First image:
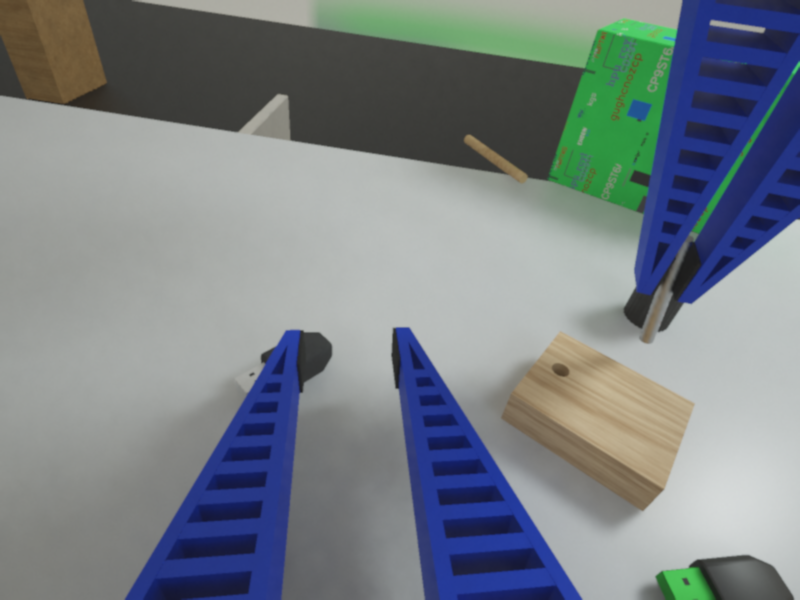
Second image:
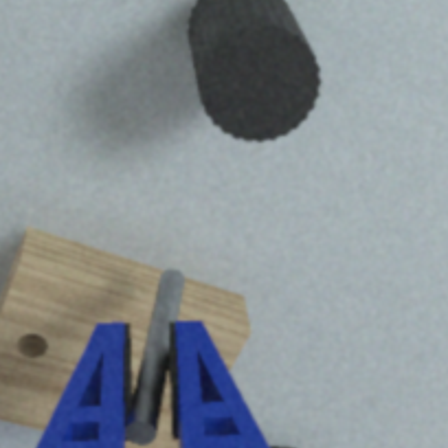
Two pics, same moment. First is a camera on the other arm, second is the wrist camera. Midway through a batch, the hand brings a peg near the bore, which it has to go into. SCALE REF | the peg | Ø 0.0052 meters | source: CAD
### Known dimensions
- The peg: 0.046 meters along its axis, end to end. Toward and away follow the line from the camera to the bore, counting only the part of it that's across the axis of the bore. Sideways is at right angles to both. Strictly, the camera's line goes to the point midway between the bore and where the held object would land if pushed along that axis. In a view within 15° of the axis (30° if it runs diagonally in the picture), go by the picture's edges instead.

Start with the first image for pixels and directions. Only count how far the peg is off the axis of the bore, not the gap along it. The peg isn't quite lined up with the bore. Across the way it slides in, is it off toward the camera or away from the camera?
away
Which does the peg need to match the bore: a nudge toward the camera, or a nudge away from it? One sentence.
It needs a nudge toward the camera.
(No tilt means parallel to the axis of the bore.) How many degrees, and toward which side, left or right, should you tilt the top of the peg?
8 degrees, right
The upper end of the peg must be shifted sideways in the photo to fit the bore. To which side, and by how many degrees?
Right, 8°
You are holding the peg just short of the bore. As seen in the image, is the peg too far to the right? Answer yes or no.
Yes
